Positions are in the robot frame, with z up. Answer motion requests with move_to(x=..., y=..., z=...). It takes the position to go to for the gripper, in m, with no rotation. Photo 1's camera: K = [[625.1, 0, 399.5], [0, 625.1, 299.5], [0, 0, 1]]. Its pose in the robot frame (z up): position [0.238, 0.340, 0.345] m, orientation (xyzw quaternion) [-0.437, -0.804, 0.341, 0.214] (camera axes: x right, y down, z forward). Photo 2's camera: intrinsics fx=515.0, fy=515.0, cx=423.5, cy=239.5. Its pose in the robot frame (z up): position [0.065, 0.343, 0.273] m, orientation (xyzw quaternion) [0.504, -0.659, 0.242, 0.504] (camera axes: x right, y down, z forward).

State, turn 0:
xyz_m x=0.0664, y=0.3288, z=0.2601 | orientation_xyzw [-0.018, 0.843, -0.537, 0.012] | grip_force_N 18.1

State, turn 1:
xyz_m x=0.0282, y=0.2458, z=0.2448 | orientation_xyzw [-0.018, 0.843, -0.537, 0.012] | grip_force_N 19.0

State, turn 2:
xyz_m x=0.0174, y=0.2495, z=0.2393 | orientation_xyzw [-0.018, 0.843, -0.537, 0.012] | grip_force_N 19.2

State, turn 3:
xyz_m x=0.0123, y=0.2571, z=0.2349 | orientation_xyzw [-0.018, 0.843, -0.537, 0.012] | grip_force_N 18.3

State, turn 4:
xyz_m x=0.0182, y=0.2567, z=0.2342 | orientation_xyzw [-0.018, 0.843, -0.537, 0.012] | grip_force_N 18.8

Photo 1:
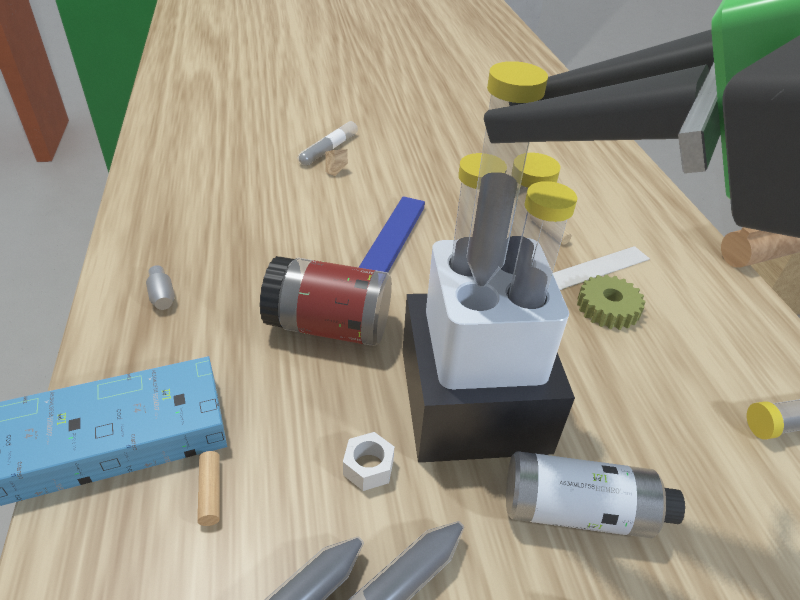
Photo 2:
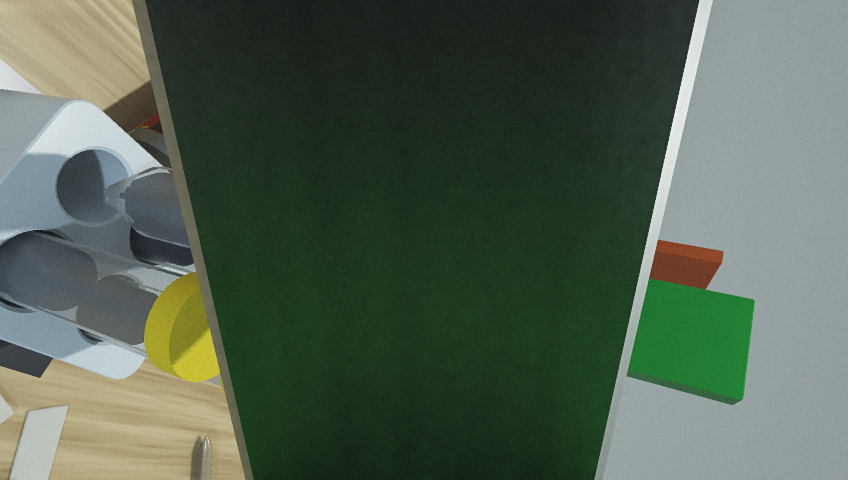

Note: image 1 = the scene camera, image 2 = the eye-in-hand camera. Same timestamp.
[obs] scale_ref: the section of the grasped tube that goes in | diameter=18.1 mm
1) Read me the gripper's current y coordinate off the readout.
0.2567 m
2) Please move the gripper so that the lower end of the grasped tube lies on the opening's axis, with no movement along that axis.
move_to(x=0.0183, y=0.2559, z=0.2342)
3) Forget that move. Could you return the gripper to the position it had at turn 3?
move_to(x=0.0123, y=0.2571, z=0.2349)
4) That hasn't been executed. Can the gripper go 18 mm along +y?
move_to(x=0.0182, y=0.2747, z=0.2342)
